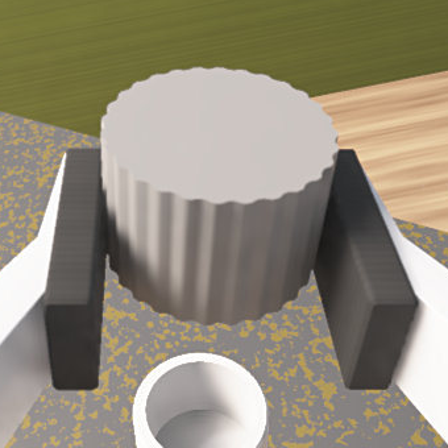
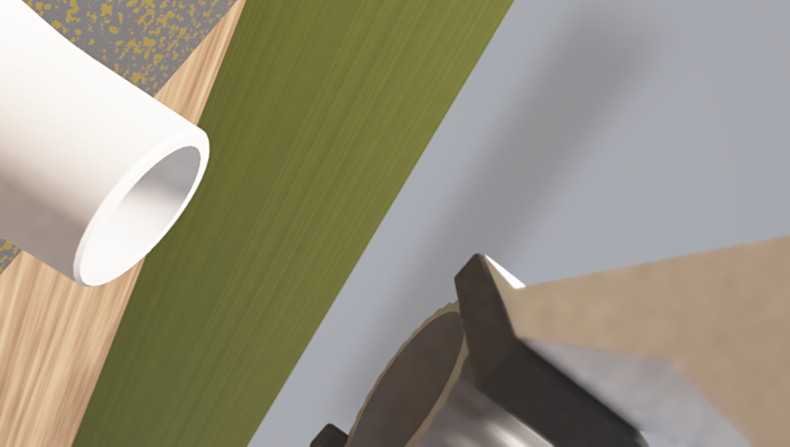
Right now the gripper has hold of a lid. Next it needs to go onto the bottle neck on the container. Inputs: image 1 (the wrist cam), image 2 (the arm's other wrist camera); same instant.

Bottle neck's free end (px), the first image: [200, 408]
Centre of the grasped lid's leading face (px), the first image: [209, 242]
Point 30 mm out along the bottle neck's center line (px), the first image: [197, 315]
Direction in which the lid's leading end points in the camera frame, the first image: [-0.01, 0.82, 0.58]
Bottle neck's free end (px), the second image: [152, 209]
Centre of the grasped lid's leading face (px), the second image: [404, 387]
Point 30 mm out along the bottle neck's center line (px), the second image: [313, 311]
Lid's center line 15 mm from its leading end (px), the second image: [474, 438]
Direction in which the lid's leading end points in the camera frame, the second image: [-0.79, -0.61, -0.10]
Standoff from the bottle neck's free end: 49.6 mm
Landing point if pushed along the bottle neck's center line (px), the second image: [143, 222]
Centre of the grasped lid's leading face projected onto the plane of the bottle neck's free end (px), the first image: [212, 409]
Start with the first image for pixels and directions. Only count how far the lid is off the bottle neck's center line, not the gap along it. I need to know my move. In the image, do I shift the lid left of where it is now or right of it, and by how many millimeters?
Left of it, 2.4 mm
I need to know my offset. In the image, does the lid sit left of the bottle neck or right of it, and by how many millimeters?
Right of it, 2.4 mm
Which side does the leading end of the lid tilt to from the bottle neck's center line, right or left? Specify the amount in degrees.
Left, 4°
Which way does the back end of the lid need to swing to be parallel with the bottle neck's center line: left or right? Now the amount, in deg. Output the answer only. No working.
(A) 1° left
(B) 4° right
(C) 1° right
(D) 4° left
D
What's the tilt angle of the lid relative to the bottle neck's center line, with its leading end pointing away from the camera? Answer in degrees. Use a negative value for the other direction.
0
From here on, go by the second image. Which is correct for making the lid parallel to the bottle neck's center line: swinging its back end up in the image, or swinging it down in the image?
Up
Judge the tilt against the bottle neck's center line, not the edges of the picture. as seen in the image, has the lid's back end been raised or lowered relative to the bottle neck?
it's been lowered.
